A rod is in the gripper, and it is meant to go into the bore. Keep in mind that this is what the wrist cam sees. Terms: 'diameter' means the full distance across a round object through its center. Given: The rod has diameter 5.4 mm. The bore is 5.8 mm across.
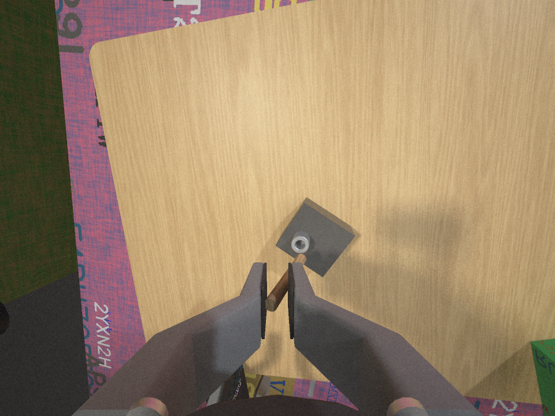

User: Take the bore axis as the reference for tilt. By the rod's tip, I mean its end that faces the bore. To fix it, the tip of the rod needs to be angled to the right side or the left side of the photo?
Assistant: It needs to be angled to the left side.
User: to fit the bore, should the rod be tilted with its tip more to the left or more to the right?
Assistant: left
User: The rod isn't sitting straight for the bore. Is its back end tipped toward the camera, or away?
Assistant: Away
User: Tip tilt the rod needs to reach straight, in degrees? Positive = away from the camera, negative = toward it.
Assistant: +3°
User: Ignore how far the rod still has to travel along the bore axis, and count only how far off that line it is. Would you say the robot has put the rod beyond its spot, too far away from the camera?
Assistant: Yes
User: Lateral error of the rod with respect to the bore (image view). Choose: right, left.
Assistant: Right
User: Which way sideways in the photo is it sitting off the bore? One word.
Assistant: right
